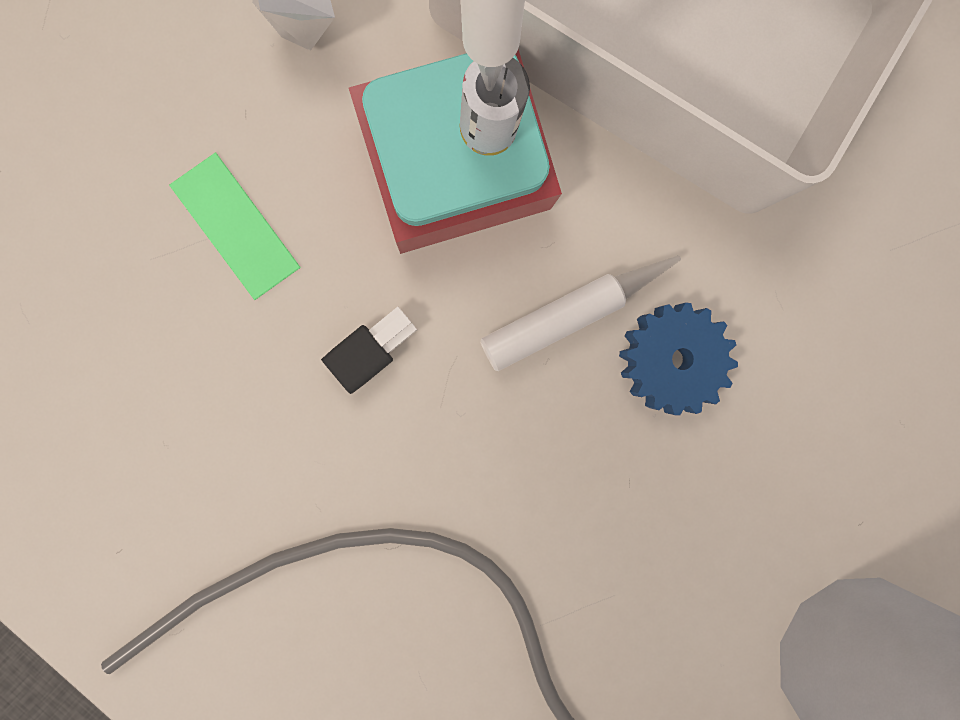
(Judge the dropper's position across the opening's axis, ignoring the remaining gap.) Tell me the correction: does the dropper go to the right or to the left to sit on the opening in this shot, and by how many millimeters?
To the right, 1.9 millimeters
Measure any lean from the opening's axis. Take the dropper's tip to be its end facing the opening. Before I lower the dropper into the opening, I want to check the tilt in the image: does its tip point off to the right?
Yes
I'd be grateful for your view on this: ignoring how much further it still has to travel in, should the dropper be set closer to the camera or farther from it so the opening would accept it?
farther
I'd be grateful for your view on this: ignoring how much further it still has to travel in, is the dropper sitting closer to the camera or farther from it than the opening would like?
closer
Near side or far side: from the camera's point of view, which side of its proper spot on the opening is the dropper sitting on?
Near side
